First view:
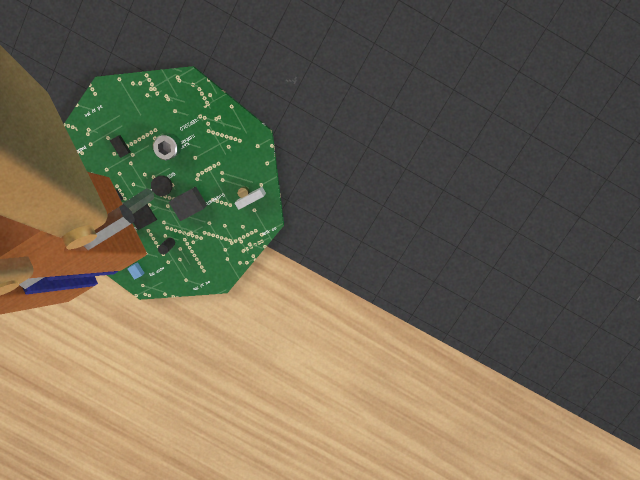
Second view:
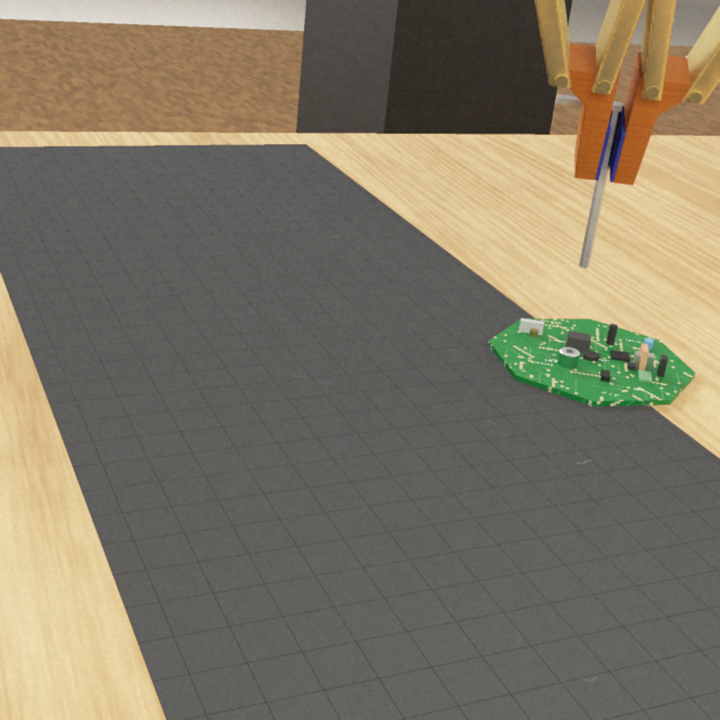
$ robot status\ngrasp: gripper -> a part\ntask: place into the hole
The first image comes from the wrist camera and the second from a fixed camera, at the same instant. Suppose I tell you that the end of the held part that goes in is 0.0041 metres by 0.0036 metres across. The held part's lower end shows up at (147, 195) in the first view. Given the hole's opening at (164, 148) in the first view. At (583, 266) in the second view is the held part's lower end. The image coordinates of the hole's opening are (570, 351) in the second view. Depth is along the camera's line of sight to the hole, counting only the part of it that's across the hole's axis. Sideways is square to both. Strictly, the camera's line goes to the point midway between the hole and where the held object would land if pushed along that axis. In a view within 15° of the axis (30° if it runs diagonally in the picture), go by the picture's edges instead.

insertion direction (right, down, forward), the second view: [-0.10, 0.90, 0.42]

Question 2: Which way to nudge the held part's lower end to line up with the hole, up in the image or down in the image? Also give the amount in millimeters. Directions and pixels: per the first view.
9.6 mm up

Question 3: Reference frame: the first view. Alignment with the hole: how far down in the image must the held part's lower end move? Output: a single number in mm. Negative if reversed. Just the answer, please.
-9.6
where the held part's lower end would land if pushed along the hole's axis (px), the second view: (569, 341)
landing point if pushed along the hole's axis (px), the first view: (180, 173)
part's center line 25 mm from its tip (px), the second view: (595, 206)

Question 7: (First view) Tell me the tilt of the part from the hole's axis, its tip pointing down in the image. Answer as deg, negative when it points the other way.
0
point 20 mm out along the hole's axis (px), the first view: (143, 157)
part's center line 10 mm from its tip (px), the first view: (135, 203)
